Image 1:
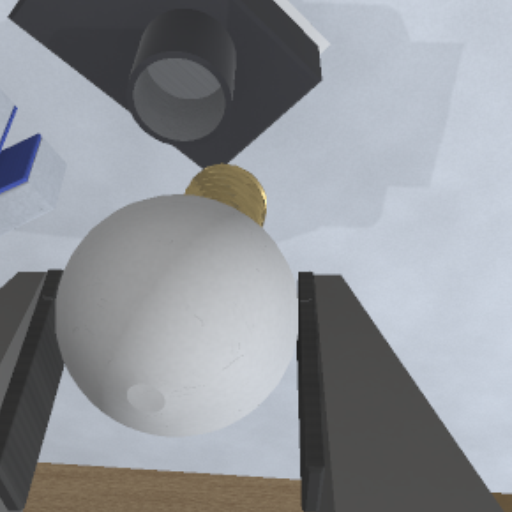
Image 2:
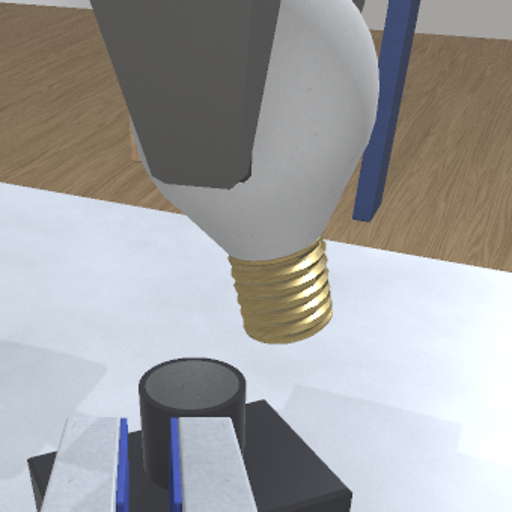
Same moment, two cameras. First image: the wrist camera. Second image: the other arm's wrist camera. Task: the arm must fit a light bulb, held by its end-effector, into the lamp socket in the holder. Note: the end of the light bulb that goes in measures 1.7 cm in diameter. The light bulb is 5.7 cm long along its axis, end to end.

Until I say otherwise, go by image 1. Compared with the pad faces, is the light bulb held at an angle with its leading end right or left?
right
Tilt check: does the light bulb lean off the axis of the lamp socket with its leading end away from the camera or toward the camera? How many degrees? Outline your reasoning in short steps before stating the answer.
Leading end at (227,200)
50 mm back along its center line: (160,362)
If it were straight, that would be at (211,404)
The difference has a component of 29.2 px toward the camera
At about 4.03 px/mm, that's 29.2 / 4.03 = 7.2 mm
Its tail end leans asin(7.2 / 50) = 8° that way, so its leading end points away from the camera
Answer: away, 8°
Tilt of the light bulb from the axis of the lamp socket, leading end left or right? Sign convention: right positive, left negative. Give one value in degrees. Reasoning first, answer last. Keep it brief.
Leading end at (227,200)
50 mm back along its center line: (160,362)
If it were straight, that would be at (211,404)
The difference has a component of 56.4 px left
At about 6.82 px/mm, that's 56.4 / 6.82 = 8.3 mm
Its tail end leans asin(8.3 / 50) = 10° that way, so its leading end points right
Answer: 10
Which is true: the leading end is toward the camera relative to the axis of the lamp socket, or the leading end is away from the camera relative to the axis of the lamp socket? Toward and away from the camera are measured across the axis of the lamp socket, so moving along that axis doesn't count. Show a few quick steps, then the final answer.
Image 1: leading end at (227,200), lamp socket at (179,101)
Image 2: leading end at (288,320), lamp socket at (192,383)
Let g be the gap along the axis, d the offset away from image 1's camera, and s the offset to the right in image 1
s ≈ 12.2 mm
In image 1 it looks 16.7 mm out along the axis: 0.51 g + 0.86 d - 0.07 s = 16.7
In image 2 it looks 11.2 mm out along the axis: 0.85 g - 0.29 d + 0.43 s = 11.2
Solving: g = 11.6 mm, d = 13.5 mm
Answer: away
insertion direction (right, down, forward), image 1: [0.00, -0.72, 0.69]
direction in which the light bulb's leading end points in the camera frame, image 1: [0.14, -0.58, 0.80]
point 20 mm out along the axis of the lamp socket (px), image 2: (190,287)
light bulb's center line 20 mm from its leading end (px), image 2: (270,219)
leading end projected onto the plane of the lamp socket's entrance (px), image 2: (284,374)
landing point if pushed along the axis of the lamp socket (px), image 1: (230,167)
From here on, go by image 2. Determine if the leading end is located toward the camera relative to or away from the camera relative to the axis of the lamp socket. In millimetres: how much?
away, 4.0 mm
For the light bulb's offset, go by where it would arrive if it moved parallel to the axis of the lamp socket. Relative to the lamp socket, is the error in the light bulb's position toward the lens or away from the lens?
Away from the lens
